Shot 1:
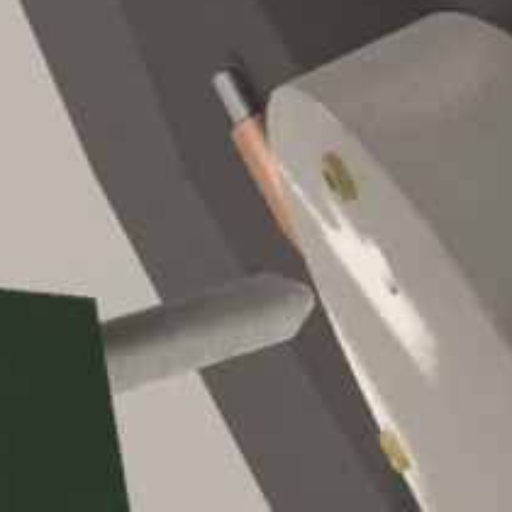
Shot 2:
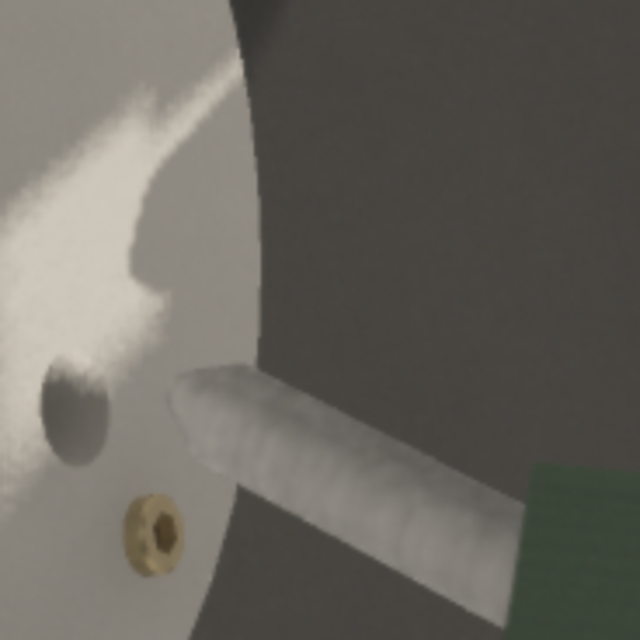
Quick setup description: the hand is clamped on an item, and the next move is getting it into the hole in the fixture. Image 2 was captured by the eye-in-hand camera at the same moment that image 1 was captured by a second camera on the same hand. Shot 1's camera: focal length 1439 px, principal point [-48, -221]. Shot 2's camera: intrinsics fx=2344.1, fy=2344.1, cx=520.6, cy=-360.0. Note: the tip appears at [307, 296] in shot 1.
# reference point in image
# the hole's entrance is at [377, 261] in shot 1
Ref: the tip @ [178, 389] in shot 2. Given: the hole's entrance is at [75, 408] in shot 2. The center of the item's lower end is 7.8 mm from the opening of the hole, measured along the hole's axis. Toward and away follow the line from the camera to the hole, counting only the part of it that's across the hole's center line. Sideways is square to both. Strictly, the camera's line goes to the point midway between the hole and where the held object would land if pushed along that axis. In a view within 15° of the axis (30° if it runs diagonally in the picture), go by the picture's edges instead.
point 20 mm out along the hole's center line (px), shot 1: [193, 349]
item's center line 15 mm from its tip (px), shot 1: [182, 335]
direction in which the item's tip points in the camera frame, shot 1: [0.88, -0.07, 0.46]
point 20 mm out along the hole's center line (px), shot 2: [350, 358]
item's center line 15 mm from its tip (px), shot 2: [372, 491]
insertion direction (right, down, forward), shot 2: [-0.88, 0.27, 0.39]
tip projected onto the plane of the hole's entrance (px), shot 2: [74, 407]
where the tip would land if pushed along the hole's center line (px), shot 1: [378, 262]

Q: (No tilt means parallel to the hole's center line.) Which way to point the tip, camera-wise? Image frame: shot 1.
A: Toward the camera.

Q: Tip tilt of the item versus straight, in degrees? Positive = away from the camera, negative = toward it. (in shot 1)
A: +29.5°

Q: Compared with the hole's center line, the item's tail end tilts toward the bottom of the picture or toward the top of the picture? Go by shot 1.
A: up
